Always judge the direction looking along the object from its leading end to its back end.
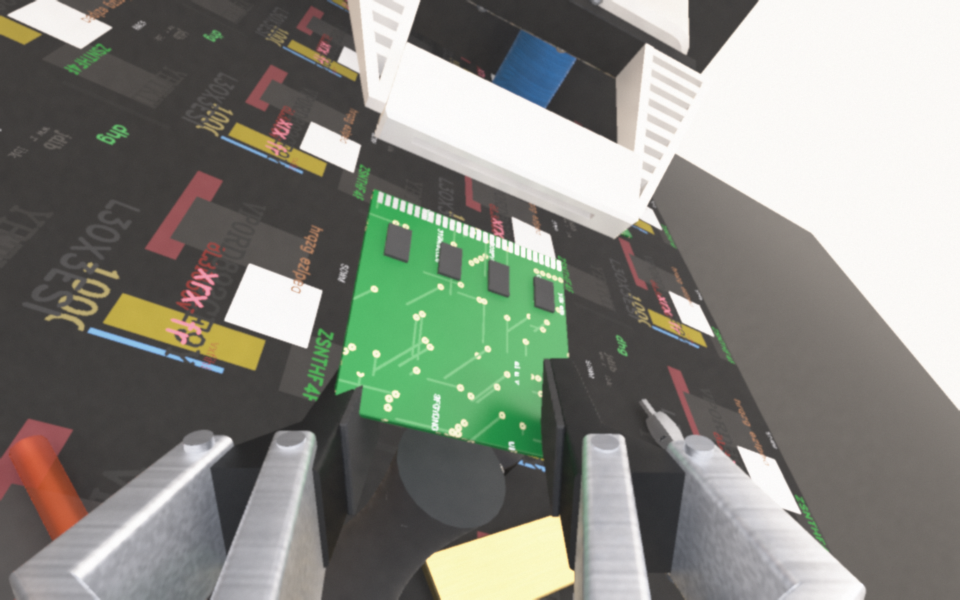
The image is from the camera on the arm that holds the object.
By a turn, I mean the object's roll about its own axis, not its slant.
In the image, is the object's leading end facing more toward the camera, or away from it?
Away

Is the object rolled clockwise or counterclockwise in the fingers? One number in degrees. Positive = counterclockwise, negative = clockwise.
+29

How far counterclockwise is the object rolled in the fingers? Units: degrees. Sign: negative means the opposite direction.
+29
